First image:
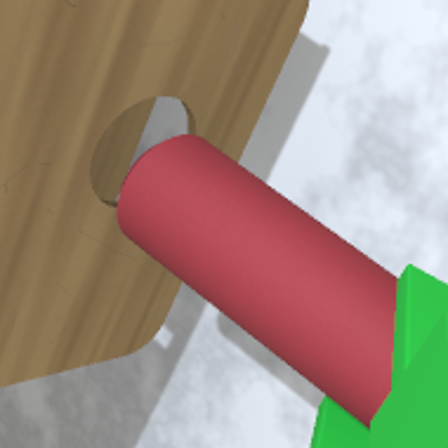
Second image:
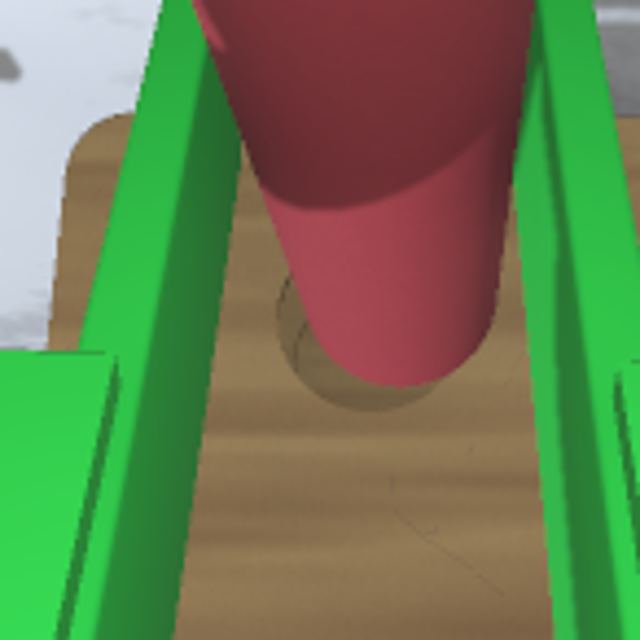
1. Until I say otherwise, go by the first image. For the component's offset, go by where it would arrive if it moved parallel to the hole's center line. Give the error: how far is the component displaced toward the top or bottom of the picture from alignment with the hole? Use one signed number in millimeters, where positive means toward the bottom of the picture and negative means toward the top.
+2.4 mm
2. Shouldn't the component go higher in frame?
Yes
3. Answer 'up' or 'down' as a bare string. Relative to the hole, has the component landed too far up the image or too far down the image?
down
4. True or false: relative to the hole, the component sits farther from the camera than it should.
True
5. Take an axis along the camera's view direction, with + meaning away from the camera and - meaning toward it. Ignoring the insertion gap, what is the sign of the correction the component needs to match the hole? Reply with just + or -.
-
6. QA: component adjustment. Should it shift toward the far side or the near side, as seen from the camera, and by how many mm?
Near side, 2.8 mm
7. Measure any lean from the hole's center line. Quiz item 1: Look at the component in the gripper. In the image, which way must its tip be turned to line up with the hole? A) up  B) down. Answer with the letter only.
A
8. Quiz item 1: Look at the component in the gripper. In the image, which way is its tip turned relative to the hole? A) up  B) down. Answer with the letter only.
B
